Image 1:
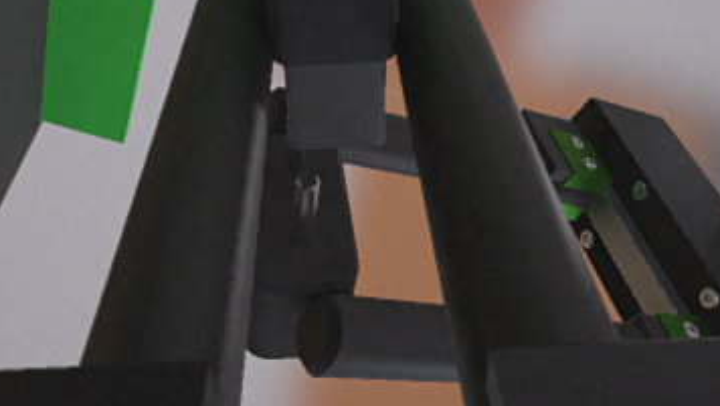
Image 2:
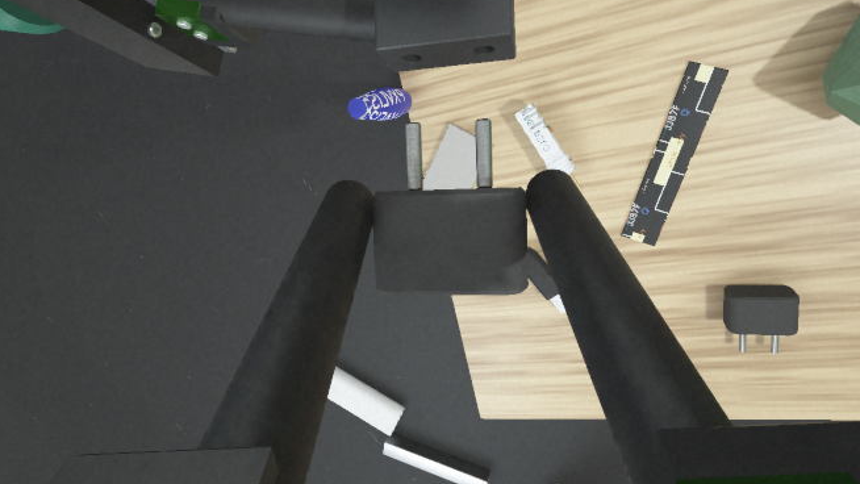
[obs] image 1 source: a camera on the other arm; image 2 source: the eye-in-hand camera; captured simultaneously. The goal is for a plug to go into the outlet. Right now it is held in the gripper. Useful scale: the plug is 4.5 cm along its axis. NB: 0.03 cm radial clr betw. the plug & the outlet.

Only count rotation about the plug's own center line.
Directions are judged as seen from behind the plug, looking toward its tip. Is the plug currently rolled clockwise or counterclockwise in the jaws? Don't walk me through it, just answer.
Counterclockwise
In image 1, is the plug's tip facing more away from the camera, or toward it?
Toward
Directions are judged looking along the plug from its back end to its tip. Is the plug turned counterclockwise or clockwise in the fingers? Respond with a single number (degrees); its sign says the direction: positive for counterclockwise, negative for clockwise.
6
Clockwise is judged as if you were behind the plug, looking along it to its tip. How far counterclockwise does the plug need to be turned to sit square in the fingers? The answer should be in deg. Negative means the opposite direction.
-6
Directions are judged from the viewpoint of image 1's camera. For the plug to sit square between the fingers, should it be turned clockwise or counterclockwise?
Counterclockwise
